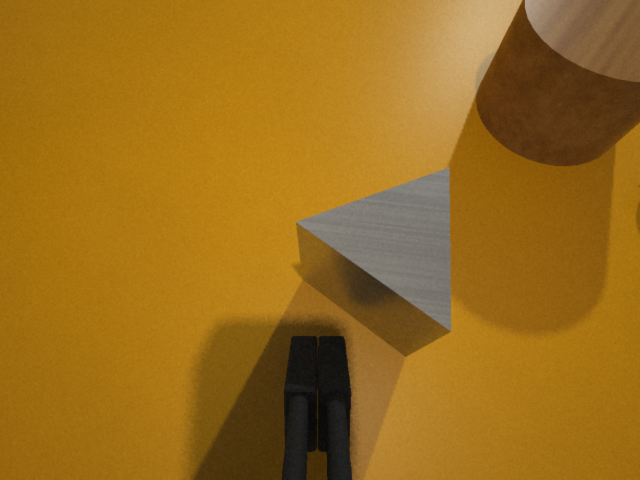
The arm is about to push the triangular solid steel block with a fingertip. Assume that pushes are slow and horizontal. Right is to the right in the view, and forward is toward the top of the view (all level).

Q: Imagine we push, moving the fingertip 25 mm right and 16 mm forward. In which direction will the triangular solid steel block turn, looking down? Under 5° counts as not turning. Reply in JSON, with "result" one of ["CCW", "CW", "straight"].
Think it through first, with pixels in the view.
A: The push goes from [317, 362] to [397, 308].
In the view, it goes mostly right.
The center of mass is at [382, 266]. Projected to the push's height, it's at [375, 283].
The push's line passes below the center of mass.
Pushing right, below the center of mass, turns it counterclockwise.
Answer: {"result": "CCW"}

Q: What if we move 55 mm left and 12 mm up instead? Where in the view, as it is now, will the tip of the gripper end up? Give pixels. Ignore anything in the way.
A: [107, 356]

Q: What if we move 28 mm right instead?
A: [412, 362]
